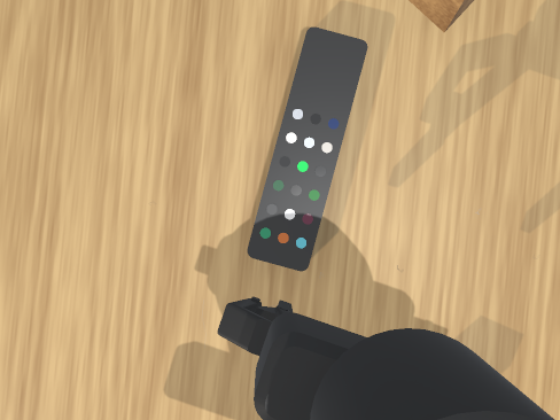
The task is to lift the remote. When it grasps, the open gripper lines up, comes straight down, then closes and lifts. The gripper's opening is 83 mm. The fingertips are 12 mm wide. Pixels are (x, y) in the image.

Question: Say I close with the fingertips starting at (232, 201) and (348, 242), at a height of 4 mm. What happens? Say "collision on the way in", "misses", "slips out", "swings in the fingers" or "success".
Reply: success
